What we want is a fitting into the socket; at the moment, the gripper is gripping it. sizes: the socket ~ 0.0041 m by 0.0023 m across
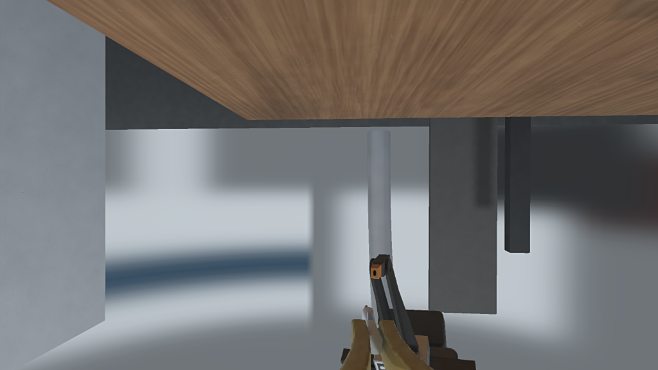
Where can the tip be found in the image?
(366, 308)
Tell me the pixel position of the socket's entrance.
(374, 273)
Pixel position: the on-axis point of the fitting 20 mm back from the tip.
(370, 323)
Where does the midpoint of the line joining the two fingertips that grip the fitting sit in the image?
(372, 333)
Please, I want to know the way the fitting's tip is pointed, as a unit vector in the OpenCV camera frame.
[0.03, 0.04, 1.00]
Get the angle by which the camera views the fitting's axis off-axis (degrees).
20
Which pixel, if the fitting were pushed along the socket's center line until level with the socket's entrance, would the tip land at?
(380, 285)
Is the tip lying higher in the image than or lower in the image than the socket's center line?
Lower
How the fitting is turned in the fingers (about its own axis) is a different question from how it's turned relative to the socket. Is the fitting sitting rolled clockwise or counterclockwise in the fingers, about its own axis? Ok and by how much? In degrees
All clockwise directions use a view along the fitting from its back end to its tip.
Unclear from this view: somewhere between 20 degrees clockwise and 22 degrees counterclockwise. I'd look again from closer, or from another side.
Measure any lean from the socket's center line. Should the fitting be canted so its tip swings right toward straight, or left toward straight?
Right
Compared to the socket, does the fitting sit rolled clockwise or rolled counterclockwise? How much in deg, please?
Hard to tell from this view: probably between 5 degrees clockwise and 37 degrees counterclockwise. A closer look or another angle would help.
